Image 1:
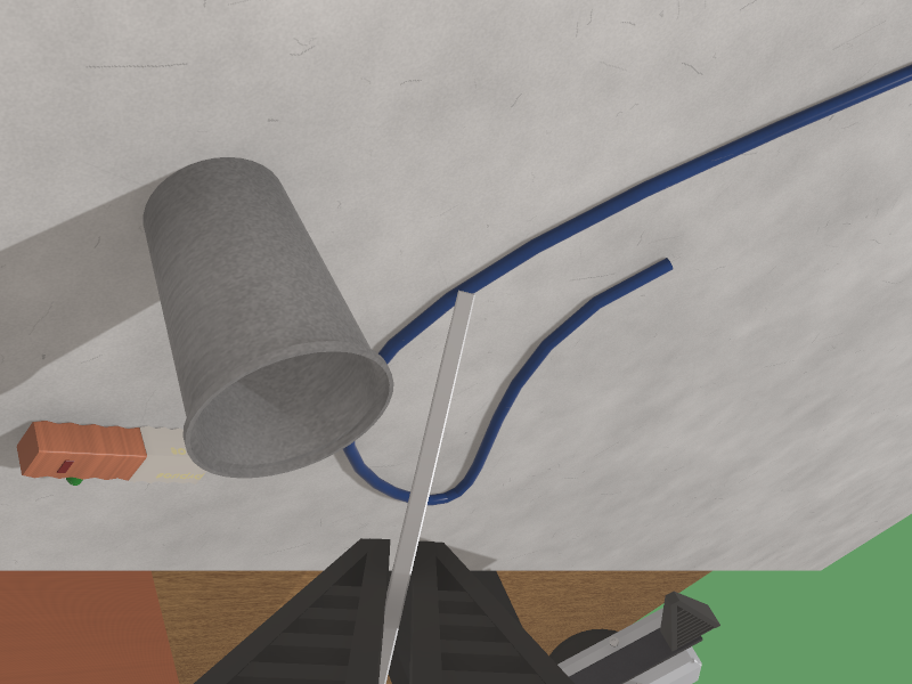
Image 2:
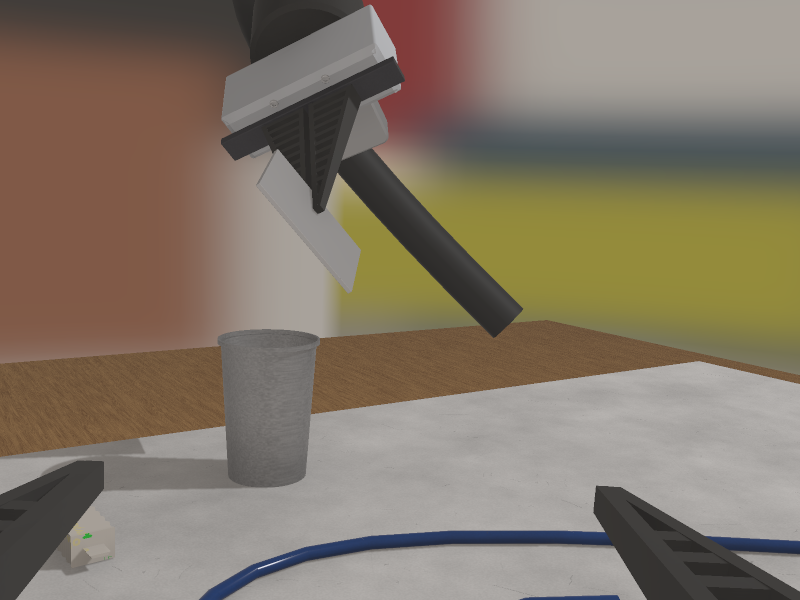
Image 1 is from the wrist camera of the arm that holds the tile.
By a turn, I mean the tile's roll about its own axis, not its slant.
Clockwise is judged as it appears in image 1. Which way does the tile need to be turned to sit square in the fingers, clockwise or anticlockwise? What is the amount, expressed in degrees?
anticlockwise, 10°
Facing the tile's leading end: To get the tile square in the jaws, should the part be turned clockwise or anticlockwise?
clockwise
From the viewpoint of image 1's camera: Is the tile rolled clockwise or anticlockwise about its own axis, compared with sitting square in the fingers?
clockwise
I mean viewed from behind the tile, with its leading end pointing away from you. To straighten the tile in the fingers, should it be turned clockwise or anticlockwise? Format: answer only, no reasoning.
anticlockwise
